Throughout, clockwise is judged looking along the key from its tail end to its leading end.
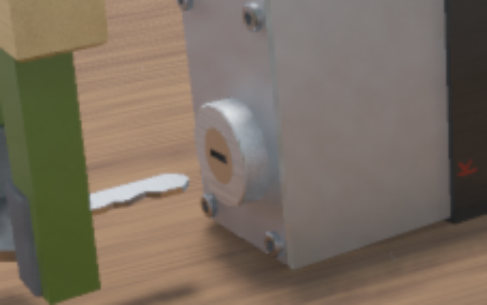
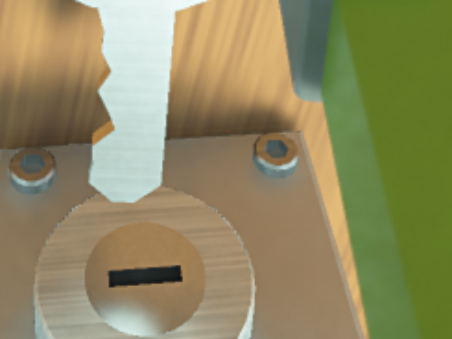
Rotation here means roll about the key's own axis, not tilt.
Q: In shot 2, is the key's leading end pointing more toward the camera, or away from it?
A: away
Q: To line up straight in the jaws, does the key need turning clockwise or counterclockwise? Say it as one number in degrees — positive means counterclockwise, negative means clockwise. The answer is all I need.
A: 0
